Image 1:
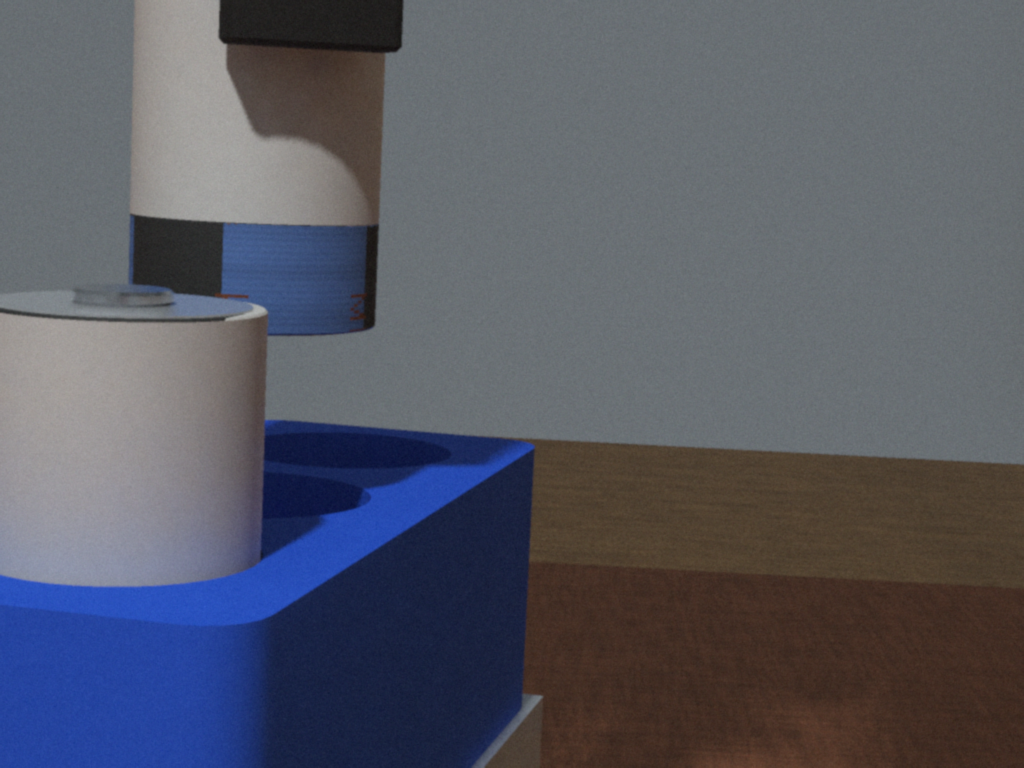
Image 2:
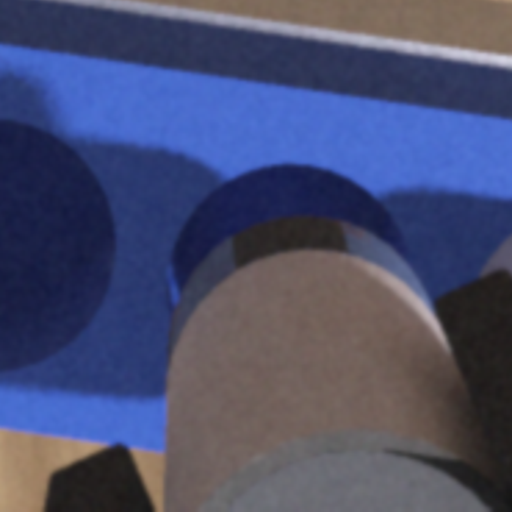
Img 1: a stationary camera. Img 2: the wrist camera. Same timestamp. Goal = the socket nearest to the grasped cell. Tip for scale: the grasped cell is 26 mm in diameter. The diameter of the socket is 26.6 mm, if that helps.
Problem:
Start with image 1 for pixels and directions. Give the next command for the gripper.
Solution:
It's lined up and straight, so slide it straight in.
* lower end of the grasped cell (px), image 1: (252, 323)
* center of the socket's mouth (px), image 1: (247, 493)
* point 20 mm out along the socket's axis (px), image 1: (252, 307)
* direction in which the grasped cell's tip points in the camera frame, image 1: [-0.05, 0.99, 0.13]
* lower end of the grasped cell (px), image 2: (303, 352)
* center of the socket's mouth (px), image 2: (291, 289)
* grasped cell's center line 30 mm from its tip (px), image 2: (331, 495)
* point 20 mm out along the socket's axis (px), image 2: (305, 359)
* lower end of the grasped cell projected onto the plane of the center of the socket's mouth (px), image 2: (290, 290)
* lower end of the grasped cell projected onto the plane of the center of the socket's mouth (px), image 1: (247, 493)
